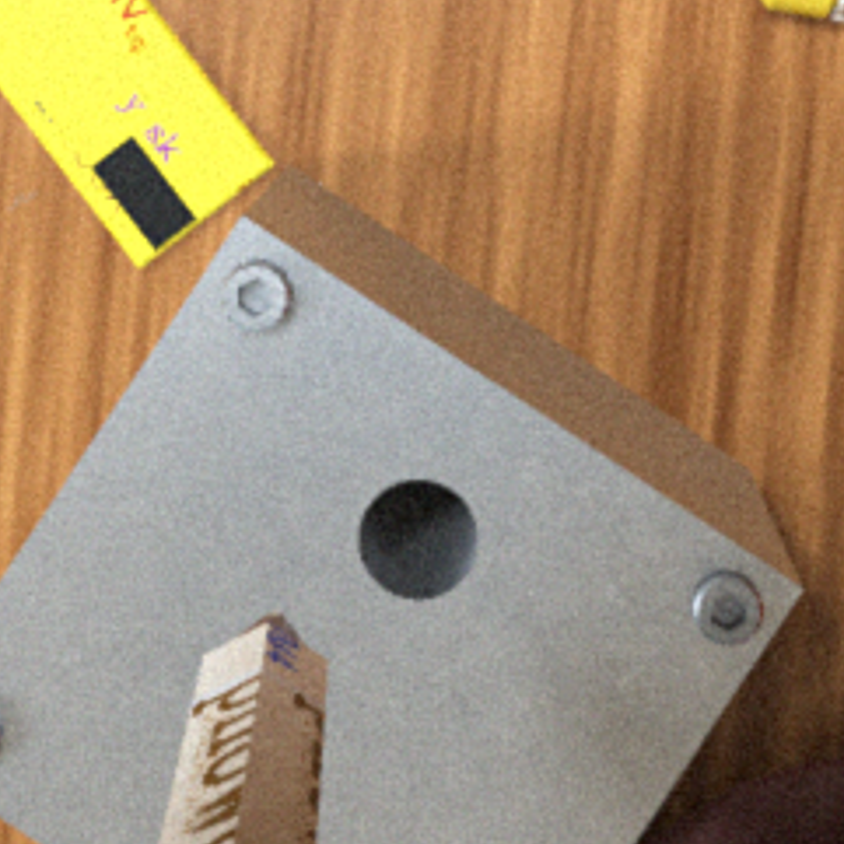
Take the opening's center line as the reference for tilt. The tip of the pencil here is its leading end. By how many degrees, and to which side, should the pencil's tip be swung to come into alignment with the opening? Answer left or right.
4 degrees, right

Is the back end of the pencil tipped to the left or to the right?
right

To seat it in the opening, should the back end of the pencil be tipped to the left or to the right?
left

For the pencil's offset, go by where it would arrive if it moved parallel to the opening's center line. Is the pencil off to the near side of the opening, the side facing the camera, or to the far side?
near

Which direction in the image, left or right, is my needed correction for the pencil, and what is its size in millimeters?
Right, 9 mm
